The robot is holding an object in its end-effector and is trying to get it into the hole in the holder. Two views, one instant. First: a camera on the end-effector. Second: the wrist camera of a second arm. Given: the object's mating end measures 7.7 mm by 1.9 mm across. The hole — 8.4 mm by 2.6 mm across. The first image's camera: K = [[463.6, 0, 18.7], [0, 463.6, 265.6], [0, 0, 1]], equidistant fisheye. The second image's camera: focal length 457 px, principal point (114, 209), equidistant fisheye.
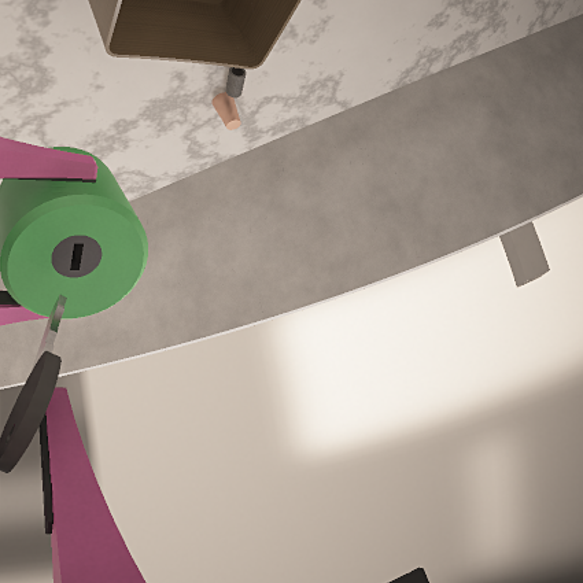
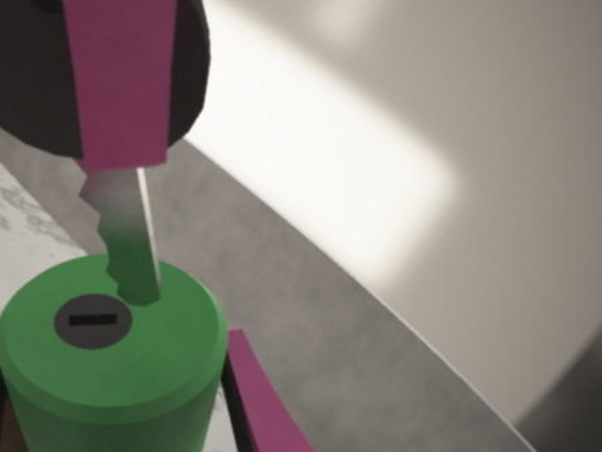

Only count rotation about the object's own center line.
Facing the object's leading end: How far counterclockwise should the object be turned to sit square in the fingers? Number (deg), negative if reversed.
-22.7
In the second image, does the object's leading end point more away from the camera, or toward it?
away
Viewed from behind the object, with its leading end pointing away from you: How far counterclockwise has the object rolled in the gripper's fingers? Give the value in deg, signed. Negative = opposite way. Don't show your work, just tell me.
-22.7
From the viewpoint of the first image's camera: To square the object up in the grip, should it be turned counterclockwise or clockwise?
counterclockwise
